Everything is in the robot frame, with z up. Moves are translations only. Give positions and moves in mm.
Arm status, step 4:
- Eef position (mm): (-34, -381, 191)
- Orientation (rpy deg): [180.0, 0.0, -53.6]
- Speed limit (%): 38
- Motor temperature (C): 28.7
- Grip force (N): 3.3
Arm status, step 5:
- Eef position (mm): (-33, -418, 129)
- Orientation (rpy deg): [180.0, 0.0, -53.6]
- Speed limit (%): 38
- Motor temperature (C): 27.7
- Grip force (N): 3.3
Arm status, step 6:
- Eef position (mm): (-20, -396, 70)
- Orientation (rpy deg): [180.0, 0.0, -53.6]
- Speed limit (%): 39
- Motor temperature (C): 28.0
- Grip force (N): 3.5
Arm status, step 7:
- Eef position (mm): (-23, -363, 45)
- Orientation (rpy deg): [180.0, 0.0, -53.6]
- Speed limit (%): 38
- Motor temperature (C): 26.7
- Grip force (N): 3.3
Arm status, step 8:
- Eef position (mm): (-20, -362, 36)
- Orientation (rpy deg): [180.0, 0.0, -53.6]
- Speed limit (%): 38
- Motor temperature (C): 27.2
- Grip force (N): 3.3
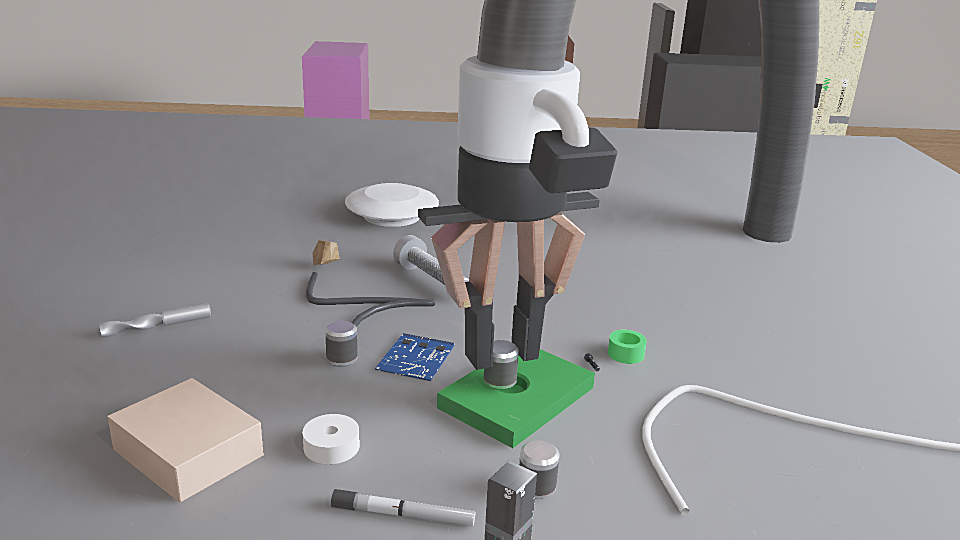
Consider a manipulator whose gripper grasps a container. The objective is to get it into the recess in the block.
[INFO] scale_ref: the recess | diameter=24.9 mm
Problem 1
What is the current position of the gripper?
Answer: (-20, -362, 36)
